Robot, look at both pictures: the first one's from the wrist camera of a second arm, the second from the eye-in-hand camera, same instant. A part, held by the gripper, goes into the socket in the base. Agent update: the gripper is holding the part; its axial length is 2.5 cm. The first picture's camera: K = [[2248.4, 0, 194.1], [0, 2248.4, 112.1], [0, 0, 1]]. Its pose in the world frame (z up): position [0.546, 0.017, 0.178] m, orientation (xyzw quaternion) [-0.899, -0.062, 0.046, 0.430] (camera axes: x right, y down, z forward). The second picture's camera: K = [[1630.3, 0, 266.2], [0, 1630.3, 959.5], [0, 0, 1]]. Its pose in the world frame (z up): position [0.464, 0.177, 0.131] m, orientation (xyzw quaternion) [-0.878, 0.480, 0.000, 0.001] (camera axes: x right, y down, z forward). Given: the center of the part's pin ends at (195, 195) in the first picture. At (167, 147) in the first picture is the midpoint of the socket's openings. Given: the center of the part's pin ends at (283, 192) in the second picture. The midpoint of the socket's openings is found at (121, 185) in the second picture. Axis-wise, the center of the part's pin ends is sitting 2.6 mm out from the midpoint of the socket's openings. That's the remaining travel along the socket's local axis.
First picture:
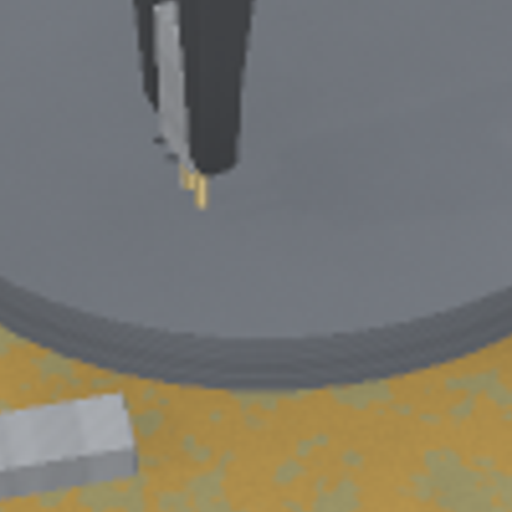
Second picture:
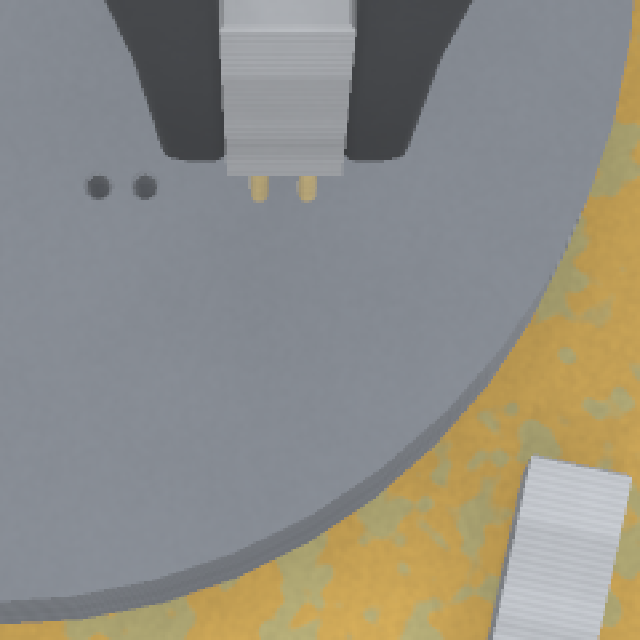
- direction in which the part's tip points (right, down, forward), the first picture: [0.03, 0.78, 0.63]
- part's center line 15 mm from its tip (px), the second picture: (285, 82)
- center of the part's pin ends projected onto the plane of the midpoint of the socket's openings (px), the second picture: (282, 208)
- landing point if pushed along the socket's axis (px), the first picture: (195, 212)
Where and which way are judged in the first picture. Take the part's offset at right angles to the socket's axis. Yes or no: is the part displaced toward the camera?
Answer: Yes
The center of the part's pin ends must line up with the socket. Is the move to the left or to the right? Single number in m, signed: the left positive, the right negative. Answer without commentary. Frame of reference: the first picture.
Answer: 0.0030
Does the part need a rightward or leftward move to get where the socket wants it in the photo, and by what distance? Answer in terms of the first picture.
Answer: Leftward, 3.0 mm
